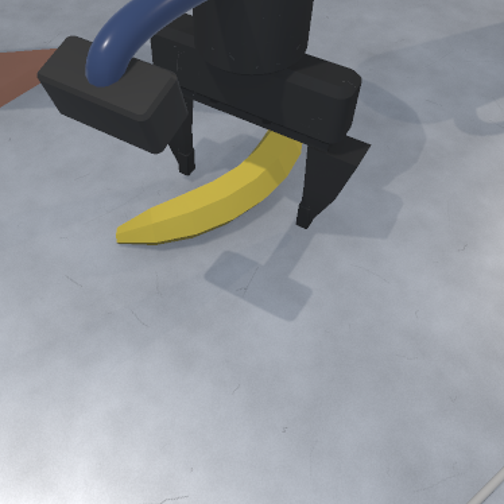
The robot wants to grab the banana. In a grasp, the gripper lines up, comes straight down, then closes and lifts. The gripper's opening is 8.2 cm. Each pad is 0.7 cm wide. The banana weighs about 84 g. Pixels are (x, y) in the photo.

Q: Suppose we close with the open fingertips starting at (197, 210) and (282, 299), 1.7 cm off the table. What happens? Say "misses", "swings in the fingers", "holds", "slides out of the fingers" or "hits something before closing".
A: hits something before closing
